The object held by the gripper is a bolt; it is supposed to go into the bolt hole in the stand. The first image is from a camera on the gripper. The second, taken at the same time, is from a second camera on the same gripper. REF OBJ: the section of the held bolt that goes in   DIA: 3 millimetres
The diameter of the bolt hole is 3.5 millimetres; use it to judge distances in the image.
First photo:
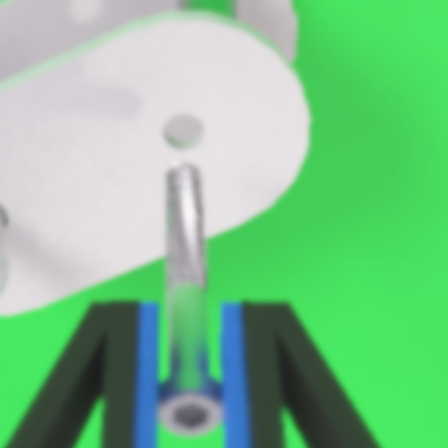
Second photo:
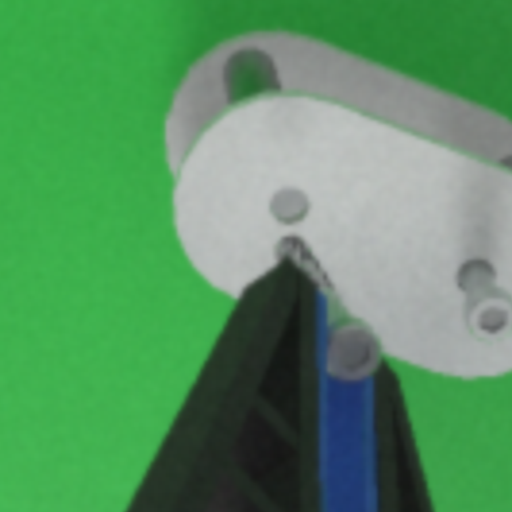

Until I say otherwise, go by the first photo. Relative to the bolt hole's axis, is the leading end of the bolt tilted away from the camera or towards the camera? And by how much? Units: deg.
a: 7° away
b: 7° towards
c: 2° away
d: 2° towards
b

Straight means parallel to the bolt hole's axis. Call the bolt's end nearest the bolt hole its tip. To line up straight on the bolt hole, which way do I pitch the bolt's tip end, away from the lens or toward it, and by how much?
Away from the lens, 7°

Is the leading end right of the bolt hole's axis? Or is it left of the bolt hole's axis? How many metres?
0.000 m

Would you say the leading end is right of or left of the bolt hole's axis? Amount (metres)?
0.000 m
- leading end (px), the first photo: [183, 175]
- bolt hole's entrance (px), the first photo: [183, 132]
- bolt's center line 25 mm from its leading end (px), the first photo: [190, 409]
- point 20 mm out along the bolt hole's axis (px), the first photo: [186, 271]
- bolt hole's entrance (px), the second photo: [289, 205]
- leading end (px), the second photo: [290, 250]
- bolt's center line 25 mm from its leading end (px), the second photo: [351, 352]
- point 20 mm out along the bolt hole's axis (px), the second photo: [312, 300]
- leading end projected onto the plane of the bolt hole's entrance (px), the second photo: [282, 213]
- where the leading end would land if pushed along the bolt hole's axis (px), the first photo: [182, 122]
